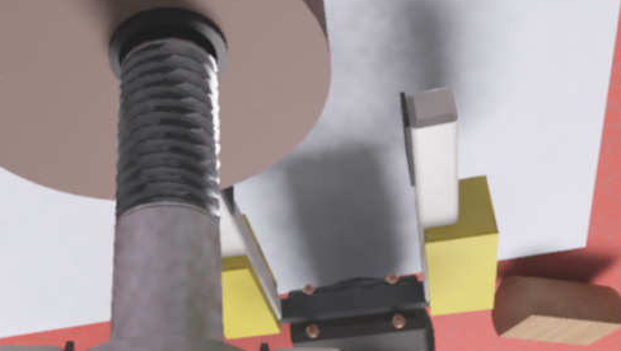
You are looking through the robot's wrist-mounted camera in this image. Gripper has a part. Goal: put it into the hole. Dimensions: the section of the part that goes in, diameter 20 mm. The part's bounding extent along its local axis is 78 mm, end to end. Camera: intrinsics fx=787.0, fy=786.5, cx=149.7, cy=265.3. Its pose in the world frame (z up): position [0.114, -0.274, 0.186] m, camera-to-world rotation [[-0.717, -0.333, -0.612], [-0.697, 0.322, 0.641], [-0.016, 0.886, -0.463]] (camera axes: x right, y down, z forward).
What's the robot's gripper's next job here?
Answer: It's lined up and straight, so push it straight in.

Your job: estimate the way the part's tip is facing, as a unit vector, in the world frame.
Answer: [0.00, 0.00, -1.00]

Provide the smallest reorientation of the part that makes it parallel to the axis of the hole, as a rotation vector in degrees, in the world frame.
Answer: [0, 0, 0]

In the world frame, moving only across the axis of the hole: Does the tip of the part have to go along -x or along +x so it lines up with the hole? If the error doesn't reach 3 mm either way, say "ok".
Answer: ok

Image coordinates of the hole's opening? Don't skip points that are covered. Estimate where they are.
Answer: (167, 60)

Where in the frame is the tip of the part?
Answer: (168, 69)

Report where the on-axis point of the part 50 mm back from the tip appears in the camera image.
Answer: (166, 289)

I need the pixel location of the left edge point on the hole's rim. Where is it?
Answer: (118, 60)

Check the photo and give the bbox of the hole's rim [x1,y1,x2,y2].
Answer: [118, 23, 217, 92]

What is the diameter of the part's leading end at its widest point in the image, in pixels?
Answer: 88 px

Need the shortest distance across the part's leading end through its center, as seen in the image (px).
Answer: 60 px

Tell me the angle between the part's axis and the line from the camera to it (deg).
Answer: 48.4°

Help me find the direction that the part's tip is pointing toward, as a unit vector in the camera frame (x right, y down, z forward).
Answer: [0.01, -0.89, 0.46]

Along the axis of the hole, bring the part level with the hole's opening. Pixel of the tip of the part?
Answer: (168, 60)

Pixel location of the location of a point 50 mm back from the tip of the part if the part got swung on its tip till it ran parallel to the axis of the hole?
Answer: (166, 289)
